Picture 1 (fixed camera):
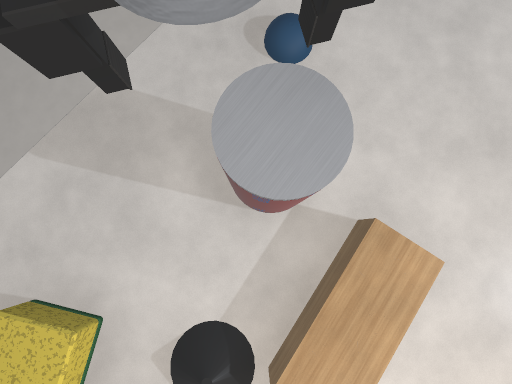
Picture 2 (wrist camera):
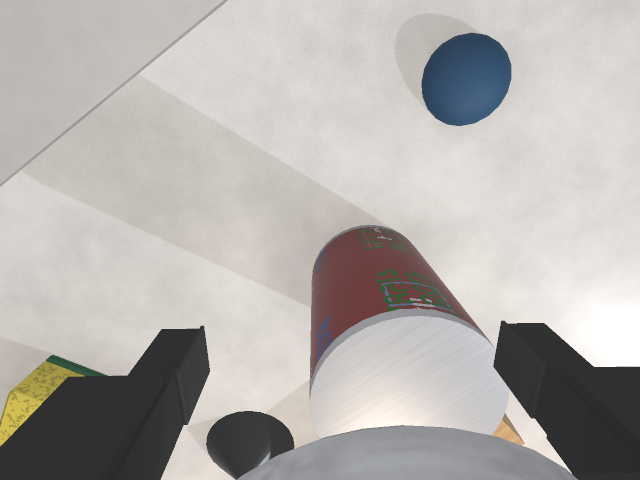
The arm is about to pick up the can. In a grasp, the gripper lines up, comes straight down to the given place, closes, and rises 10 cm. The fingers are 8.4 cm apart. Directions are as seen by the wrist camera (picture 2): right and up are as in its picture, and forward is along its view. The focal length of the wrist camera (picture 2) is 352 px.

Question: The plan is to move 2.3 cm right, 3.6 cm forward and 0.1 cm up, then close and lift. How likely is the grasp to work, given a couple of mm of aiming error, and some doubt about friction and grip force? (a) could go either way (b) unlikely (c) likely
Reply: a

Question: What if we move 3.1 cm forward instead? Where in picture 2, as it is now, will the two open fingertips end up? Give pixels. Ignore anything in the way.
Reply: (233, 323) and (456, 319)

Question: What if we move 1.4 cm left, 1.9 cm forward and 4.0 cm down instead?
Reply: (184, 447) and (429, 442)

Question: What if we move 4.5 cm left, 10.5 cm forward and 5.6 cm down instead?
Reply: (188, 388) and (331, 386)

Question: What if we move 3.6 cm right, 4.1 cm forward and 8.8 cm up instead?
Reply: (328, 100) and (534, 98)

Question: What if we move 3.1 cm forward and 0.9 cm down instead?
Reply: (234, 347) and (455, 343)

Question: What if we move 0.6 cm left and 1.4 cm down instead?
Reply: (186, 398) and (476, 393)

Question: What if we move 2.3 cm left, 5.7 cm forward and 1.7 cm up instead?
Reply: (196, 273) and (382, 270)

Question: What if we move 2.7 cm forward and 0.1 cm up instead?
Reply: (231, 323) and (459, 319)
